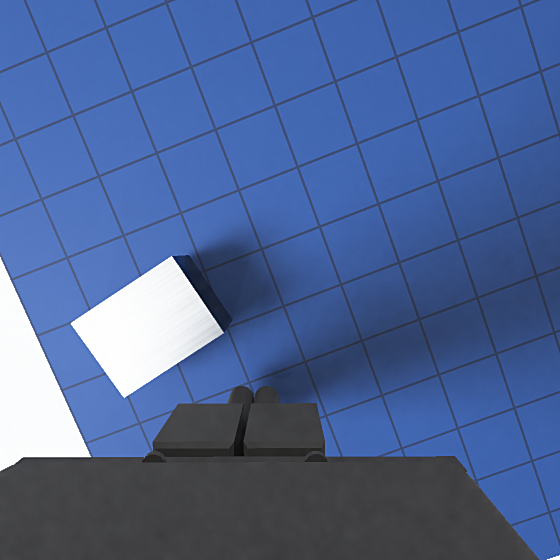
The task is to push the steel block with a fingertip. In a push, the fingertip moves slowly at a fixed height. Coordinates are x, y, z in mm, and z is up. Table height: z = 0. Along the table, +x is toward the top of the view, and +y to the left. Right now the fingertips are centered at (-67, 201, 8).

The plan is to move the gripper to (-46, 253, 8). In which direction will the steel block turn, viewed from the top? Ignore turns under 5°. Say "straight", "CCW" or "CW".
CW

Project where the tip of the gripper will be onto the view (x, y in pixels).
(106, 348)

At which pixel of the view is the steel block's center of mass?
(158, 321)

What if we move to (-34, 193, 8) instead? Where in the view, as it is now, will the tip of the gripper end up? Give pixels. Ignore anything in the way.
(276, 316)
